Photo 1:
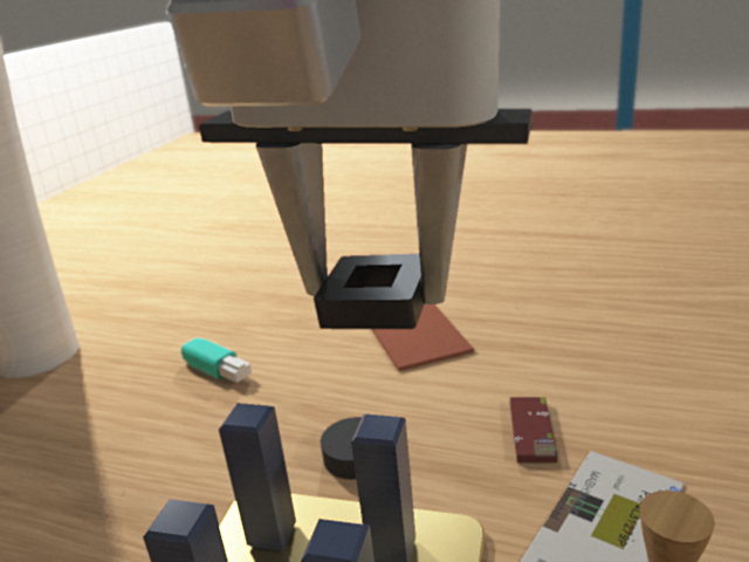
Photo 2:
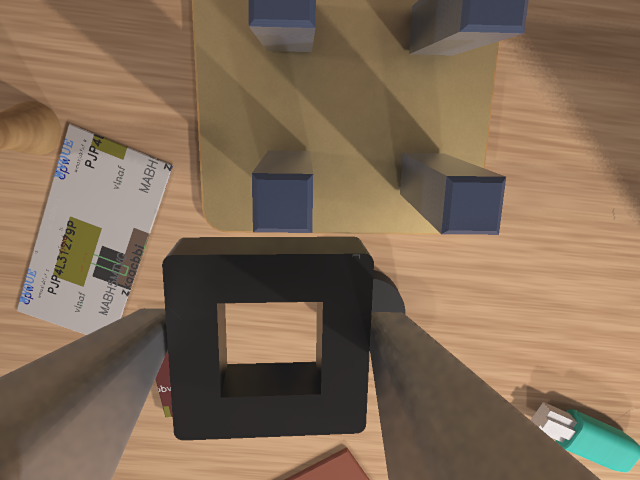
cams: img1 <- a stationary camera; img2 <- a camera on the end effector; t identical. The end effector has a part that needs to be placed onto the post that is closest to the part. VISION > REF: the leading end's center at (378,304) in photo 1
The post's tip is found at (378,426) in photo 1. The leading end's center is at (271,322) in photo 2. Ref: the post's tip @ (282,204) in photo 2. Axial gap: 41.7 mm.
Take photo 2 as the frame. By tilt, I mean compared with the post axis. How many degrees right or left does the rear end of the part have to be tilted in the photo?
3° left.
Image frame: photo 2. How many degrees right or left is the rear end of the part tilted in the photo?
3° right.
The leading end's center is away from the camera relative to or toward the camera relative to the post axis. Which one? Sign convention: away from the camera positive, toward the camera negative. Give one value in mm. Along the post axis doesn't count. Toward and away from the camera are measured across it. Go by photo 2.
13.3
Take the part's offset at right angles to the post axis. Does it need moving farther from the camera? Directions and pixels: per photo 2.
No.
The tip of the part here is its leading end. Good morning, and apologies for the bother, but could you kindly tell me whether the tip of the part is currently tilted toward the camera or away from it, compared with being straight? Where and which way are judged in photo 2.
Away
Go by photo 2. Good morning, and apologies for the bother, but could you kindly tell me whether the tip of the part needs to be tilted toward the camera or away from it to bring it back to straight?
Toward
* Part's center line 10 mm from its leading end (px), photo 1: (373,278)
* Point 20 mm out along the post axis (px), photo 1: (373,379)
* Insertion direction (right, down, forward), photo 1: [0.09, 0.89, 0.44]
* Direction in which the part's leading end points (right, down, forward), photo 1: [0.15, 0.88, 0.44]
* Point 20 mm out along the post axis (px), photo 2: (278,223)
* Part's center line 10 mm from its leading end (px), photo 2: (270,347)
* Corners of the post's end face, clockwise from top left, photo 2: (257,179), (307,180), (307,229), (257,228)
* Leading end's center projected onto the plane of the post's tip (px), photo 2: (281,253)
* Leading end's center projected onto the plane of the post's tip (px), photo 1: (388,403)
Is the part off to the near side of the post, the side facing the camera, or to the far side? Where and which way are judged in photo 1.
far
